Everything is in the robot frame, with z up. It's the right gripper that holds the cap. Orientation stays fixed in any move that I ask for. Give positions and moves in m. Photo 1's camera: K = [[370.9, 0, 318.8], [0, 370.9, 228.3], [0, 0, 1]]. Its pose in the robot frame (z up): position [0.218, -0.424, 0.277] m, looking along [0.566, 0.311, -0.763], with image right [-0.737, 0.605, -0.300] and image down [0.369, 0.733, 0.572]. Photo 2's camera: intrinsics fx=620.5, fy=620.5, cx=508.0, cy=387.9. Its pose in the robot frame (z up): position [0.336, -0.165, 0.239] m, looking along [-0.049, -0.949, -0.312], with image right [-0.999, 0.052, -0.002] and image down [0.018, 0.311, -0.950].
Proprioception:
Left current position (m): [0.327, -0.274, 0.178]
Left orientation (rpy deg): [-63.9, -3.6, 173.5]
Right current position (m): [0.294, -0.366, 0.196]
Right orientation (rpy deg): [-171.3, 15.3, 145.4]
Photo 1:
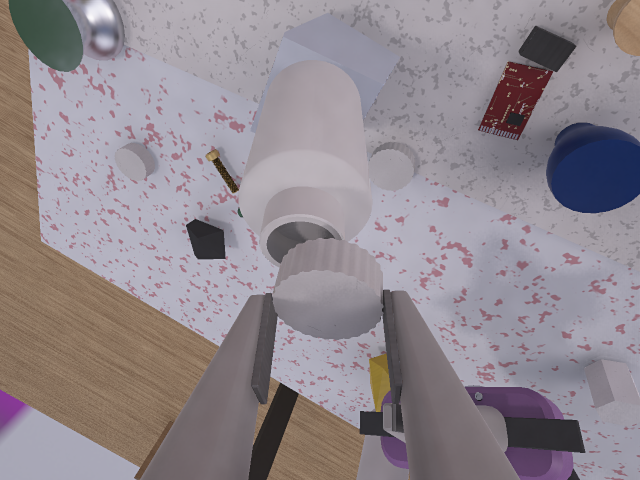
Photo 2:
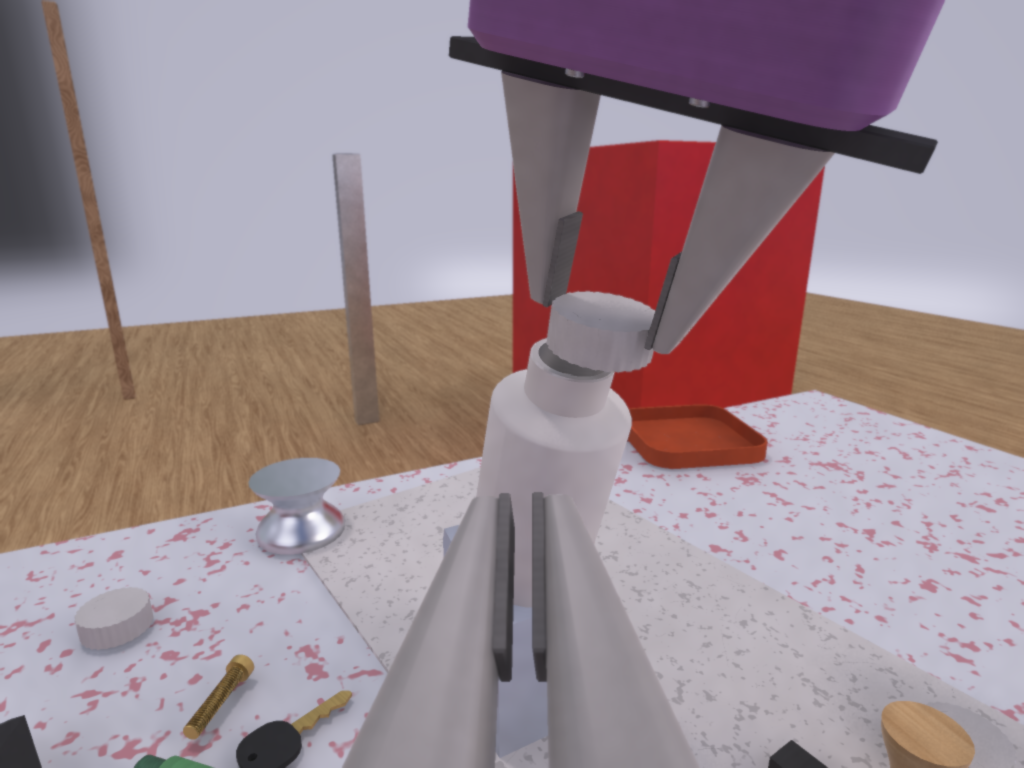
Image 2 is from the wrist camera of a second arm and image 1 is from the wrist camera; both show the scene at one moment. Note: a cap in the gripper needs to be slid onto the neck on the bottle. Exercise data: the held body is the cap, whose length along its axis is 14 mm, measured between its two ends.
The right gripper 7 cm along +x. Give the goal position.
[0.364, -0.366, 0.196]
